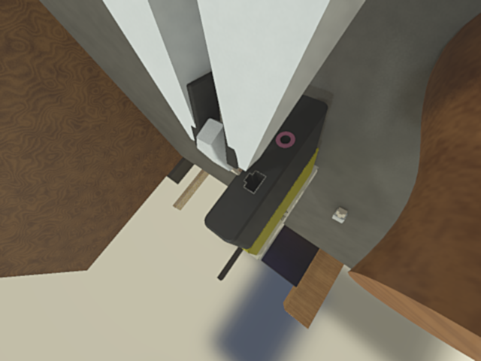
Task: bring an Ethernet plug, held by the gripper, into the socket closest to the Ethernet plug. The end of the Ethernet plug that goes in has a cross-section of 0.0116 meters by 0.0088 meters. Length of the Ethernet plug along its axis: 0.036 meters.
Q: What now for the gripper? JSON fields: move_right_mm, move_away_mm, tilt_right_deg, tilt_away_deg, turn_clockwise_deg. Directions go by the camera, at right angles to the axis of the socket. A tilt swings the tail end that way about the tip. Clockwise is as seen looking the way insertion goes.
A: {"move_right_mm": 4.3, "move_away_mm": -9.7, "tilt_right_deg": 9, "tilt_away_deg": 1, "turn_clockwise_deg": 0}
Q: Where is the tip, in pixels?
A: (239, 164)
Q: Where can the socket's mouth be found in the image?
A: (254, 181)
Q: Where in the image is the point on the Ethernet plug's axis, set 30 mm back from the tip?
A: (216, 139)
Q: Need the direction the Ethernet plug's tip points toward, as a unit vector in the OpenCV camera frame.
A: [0.33, 0.29, 0.90]
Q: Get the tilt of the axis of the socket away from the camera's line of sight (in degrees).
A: 24 deg
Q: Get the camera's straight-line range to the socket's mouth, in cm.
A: 11.8 cm
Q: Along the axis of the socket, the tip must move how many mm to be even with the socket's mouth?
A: 8.6 mm
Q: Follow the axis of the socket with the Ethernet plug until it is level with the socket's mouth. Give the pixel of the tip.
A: (242, 171)
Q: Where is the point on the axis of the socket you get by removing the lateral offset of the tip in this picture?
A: (252, 175)
